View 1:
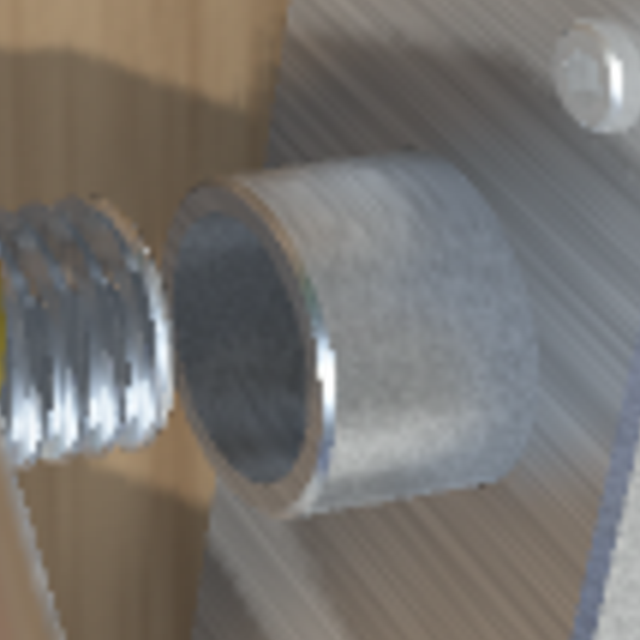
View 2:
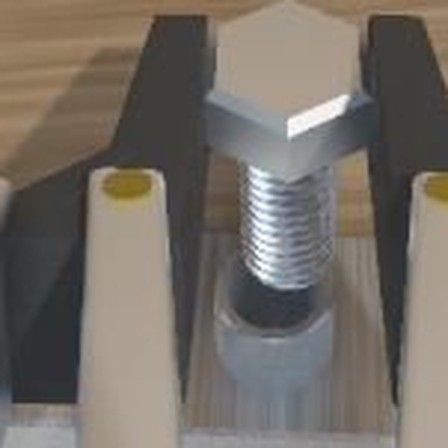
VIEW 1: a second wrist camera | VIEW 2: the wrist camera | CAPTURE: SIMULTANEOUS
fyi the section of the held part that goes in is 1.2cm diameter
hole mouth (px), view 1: [237, 346]
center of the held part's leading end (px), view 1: [119, 320]
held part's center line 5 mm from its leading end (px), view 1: [23, 335]
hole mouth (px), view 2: [273, 286]
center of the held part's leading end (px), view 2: [288, 252]
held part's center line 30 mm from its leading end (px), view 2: [288, 89]
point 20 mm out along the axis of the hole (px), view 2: [272, 185]
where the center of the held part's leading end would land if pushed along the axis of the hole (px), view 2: [288, 281]
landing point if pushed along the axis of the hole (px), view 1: [233, 302]
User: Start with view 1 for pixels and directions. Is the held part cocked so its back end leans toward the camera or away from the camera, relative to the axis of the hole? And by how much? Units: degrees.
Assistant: 0.0°
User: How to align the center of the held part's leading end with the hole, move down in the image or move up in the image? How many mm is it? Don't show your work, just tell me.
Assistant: down, 2 mm
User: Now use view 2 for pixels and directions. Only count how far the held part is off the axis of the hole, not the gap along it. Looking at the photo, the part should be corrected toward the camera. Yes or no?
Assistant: Yes
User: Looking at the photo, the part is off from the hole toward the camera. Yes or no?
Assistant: No
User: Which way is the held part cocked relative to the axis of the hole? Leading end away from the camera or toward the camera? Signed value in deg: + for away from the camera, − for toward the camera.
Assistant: 0.0
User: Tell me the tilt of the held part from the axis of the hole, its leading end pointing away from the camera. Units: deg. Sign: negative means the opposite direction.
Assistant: 0.0
